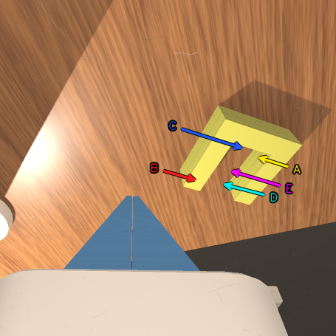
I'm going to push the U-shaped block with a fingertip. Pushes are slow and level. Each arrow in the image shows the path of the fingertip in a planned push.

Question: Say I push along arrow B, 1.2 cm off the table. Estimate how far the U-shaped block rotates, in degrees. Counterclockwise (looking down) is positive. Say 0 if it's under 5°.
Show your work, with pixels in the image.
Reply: The push goes from (163, 170) to (194, 179).
In the image, it goes mostly right.
The center of mass is at (238, 153).
The push's line passes below the center of mass.
Pushing right, below the center of mass, turns it counterclockwise.
Answer: 17
